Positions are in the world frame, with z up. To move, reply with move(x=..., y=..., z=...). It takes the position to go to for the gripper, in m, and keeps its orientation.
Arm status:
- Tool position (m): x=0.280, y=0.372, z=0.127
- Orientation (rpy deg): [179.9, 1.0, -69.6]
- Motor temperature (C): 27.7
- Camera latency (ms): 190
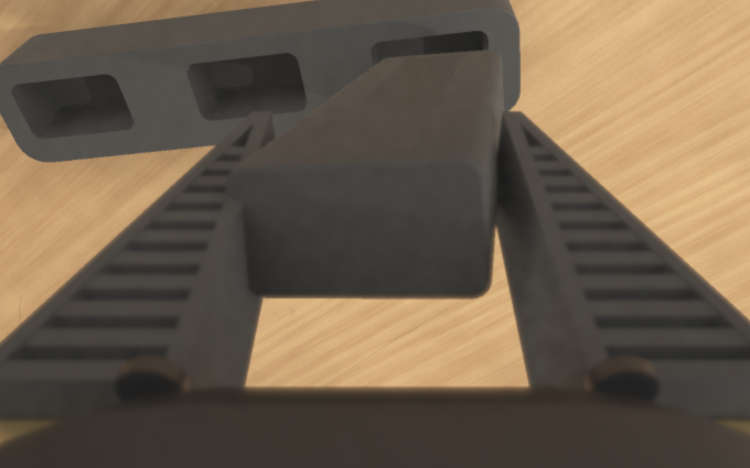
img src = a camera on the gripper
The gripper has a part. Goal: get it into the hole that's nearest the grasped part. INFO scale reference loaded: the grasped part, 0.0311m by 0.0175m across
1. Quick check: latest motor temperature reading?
27.7 C
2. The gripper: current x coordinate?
0.280
